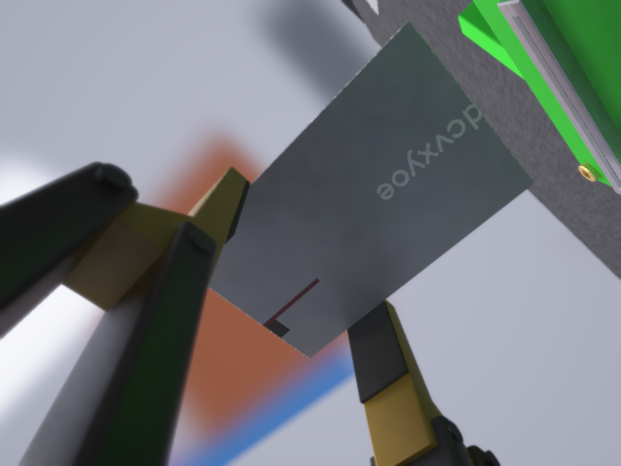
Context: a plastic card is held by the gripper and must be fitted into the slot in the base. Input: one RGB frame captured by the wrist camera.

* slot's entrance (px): [574, 112]
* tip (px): [477, 109]
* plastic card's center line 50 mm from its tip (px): [330, 240]
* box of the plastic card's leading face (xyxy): [411, 25, 532, 179]
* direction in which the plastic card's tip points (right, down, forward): [0.70, -0.65, -0.30]
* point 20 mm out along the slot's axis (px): [502, 170]
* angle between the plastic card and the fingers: 90 degrees
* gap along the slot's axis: 15.5 mm
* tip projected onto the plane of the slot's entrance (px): [533, 60]
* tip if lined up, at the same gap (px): [517, 157]
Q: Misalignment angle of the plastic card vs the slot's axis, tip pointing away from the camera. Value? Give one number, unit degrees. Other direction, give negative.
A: -1
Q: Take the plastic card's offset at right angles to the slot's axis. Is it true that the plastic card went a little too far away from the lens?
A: No
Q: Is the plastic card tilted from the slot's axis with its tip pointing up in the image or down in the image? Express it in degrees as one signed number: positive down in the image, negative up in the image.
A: -1
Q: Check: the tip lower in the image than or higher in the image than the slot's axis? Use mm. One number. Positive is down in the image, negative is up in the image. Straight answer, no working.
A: -15.5
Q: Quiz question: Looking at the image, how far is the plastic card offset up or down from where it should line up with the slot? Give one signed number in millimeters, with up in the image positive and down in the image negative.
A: +15.5 mm
